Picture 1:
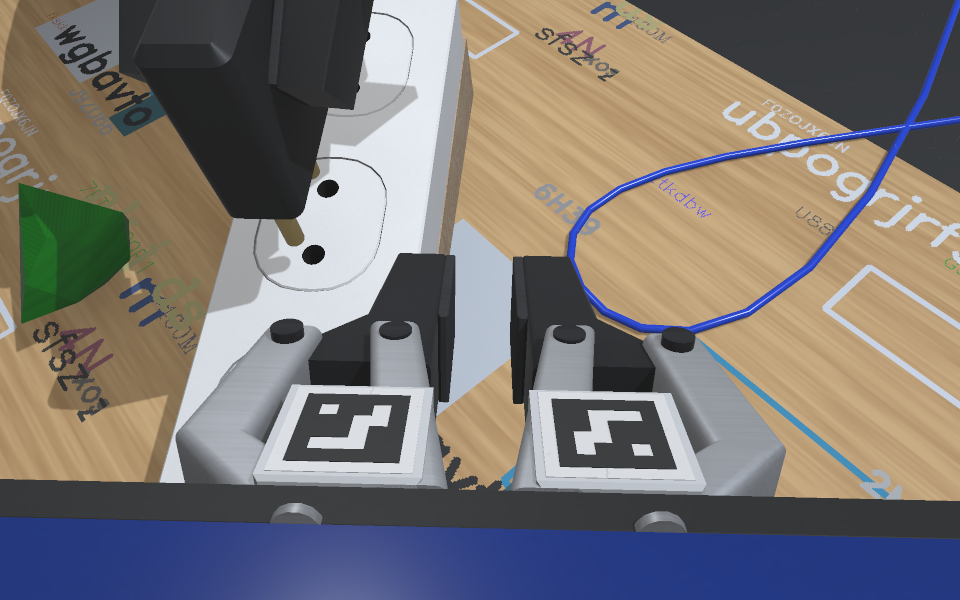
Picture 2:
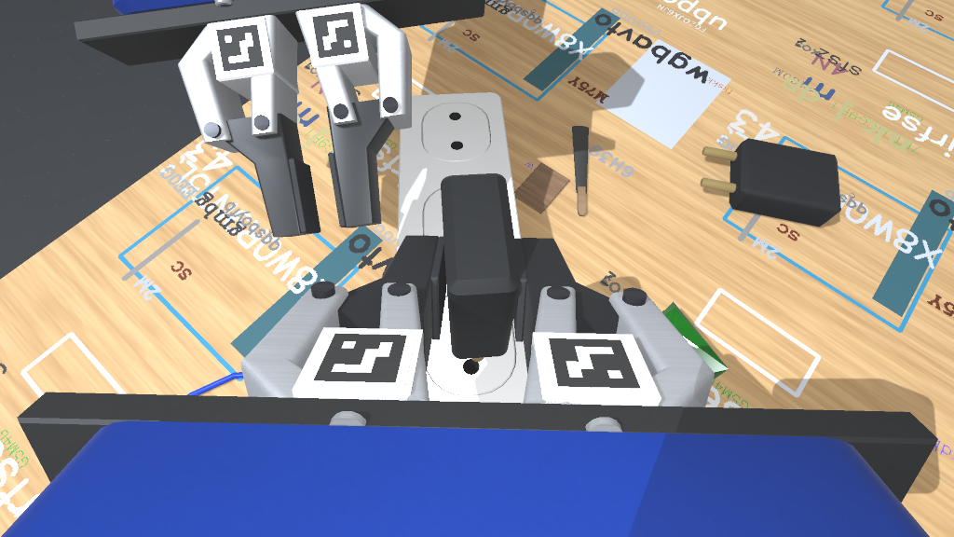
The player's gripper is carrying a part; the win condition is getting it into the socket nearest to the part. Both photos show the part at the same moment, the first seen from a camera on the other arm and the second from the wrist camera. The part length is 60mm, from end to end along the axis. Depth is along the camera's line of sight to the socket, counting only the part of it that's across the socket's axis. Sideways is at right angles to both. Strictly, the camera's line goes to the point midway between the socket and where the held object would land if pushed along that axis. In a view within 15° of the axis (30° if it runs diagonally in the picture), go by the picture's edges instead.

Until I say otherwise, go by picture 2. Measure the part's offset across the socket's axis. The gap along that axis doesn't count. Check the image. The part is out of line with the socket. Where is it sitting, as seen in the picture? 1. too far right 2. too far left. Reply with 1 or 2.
1
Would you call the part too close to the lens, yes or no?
No
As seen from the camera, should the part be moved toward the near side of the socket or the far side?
near
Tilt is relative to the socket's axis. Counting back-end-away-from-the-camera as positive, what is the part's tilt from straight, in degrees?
-3 degrees
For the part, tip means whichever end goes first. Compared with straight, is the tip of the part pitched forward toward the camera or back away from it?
The tip is pitched back away from the camera.
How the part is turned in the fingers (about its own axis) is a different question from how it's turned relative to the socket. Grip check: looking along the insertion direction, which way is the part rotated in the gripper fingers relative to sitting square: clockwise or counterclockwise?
Counterclockwise
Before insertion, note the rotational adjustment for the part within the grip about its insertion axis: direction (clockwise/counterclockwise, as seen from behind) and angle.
Clockwise, 6°
